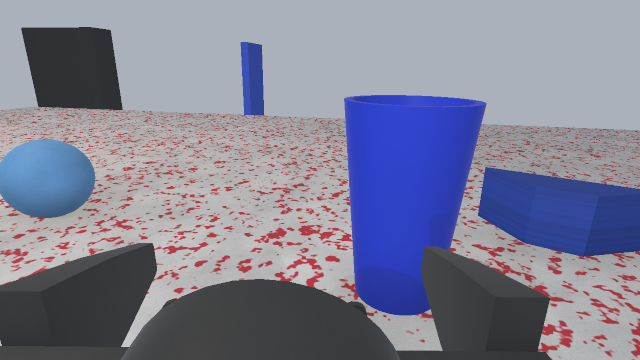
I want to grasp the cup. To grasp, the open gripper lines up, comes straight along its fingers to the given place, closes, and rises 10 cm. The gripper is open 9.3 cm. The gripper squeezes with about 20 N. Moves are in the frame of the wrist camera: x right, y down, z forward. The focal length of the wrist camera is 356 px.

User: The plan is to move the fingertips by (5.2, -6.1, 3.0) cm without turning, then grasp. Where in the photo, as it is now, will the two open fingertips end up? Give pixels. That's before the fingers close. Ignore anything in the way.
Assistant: (307, 101) and (522, 104)

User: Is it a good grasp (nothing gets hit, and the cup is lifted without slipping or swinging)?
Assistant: Yes.

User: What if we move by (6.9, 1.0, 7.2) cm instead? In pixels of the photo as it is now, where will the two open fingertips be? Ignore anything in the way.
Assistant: (340, 246) and (509, 248)

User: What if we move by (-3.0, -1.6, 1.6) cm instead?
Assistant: (99, 207) and (335, 210)
